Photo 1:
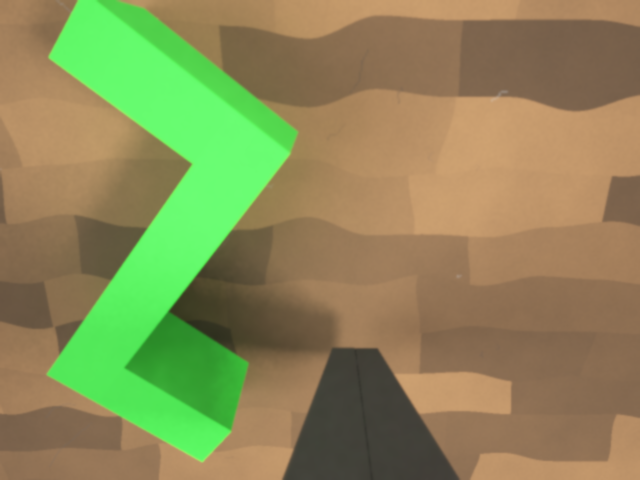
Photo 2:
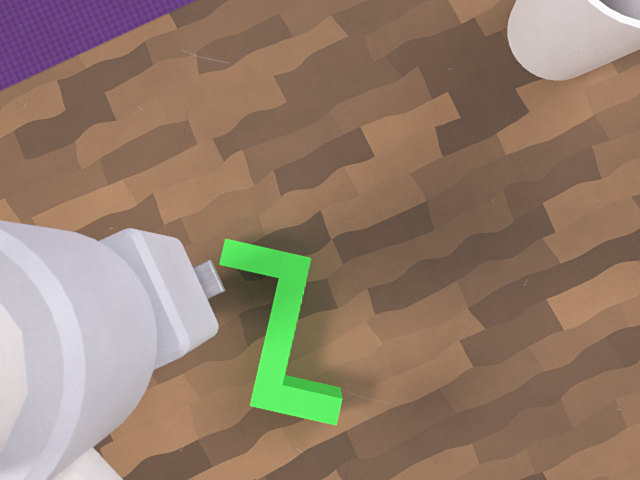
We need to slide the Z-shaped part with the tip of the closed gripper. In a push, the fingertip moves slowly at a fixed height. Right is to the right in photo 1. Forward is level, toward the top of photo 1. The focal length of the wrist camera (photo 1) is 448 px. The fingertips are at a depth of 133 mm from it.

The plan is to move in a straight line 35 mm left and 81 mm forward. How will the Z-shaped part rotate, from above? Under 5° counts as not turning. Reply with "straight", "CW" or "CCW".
CCW

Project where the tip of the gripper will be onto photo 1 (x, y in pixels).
(211, 77)
